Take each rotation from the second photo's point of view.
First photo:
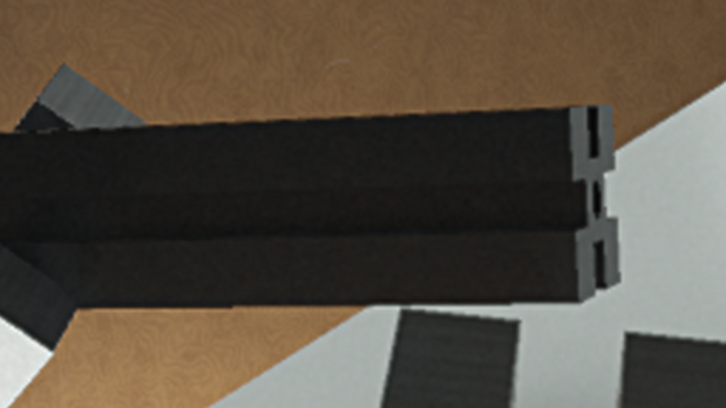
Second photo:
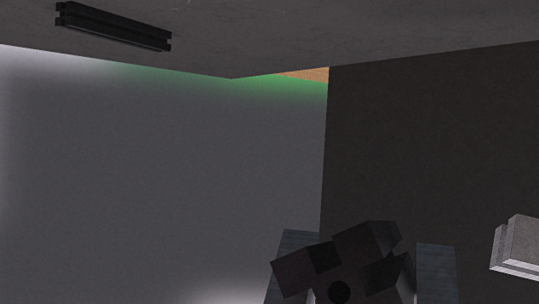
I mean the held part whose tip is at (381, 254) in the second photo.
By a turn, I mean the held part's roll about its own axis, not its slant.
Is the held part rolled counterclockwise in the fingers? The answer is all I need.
yes
